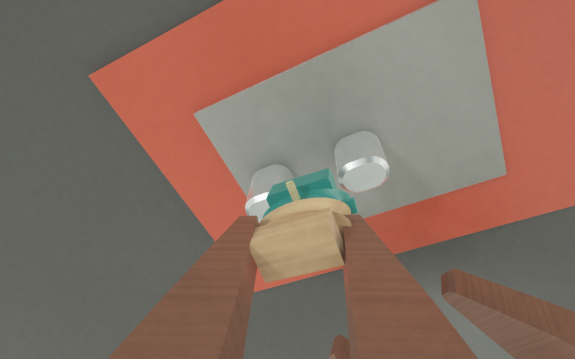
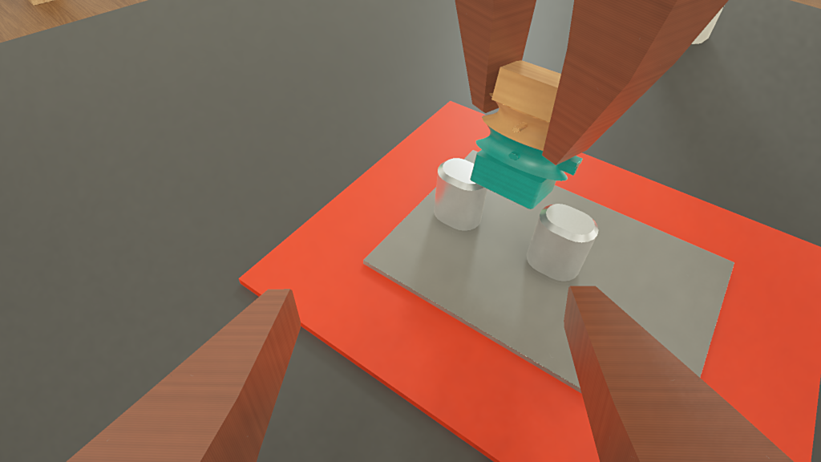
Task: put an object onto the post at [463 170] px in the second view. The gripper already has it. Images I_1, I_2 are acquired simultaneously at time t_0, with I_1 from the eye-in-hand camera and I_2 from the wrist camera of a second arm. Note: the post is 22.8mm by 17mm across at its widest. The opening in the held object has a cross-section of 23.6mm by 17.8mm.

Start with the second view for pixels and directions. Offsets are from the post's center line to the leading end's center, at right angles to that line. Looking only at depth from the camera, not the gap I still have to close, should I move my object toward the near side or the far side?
Toward the far side.
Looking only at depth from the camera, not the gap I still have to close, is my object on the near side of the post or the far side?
It's on the near side.
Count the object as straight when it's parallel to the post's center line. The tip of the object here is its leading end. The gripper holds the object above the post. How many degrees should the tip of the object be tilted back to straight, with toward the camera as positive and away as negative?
-12°
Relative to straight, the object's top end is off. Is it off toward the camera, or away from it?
away
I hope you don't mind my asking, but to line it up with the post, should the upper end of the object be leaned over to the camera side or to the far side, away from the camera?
Camera side
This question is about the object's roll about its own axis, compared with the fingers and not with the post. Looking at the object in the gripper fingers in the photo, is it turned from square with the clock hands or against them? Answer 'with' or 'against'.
against
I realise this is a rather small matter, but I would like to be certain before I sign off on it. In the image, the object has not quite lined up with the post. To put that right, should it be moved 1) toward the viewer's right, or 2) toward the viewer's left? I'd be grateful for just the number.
2
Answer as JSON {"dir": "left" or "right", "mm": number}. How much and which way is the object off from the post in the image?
{"dir": "right", "mm": 20}
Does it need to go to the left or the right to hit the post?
left
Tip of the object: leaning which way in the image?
Left
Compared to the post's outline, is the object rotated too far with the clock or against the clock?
with
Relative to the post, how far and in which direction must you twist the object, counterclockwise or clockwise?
Twist it 3° counterclockwise.
